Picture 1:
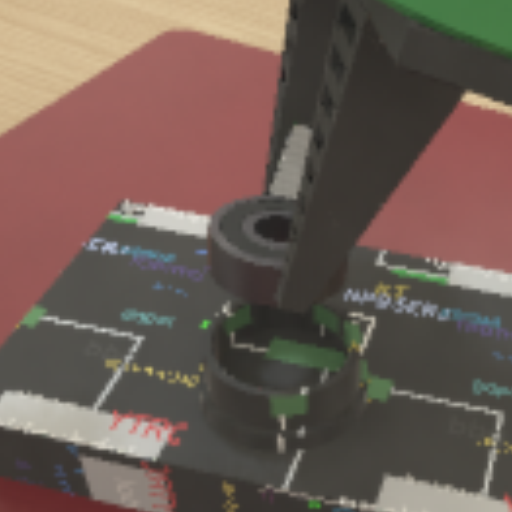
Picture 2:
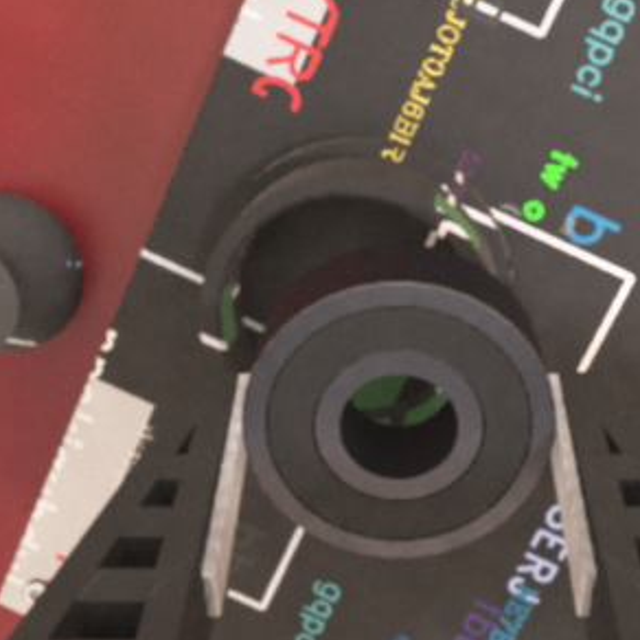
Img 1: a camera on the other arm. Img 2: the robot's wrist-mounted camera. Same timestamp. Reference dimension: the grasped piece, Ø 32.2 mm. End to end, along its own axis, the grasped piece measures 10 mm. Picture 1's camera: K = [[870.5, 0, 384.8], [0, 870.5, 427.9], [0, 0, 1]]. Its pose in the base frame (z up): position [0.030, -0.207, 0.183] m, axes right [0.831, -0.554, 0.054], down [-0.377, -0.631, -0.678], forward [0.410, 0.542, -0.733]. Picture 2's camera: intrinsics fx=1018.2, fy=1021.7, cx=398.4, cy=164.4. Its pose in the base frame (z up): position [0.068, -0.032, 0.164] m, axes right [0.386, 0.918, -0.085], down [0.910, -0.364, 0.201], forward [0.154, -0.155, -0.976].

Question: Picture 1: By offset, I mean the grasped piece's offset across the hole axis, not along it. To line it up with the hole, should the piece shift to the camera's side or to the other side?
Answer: the camera's side

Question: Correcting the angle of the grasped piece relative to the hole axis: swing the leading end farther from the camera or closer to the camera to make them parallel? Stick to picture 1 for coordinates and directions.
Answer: farther

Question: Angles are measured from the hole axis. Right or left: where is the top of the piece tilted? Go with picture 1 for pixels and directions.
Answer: right

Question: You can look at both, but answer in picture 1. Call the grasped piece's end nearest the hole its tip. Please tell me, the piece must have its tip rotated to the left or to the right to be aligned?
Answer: To the right.
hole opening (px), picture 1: x=282, y=340
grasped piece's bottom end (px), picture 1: x=278, y=267
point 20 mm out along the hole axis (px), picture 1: x=279, y=272
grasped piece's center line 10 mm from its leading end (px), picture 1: x=280, y=229
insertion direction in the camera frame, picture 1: [-0.05, 0.68, 0.73]
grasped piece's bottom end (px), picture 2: x=398, y=377
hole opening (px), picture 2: x=347, y=323
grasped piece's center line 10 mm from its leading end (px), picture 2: x=398, y=426
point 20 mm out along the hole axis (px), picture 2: x=322, y=389
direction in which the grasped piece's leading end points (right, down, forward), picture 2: [0.00, -0.30, 0.95]
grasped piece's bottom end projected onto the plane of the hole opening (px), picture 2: x=409, y=328
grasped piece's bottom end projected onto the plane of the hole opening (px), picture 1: x=280, y=318
